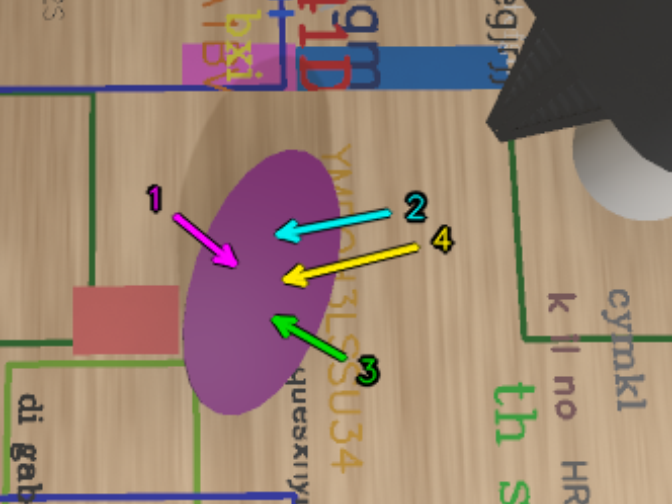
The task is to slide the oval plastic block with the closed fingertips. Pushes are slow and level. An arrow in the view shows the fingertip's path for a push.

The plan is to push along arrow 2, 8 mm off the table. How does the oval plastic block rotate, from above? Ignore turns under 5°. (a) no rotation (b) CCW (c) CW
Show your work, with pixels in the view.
The push goes from (387, 213) to (279, 234).
In the view, it goes mostly left.
The center of mass is at (259, 283).
The push's line passes above the center of mass.
Pushing left, above the center of mass, turns it counterclockwise.
Answer: b
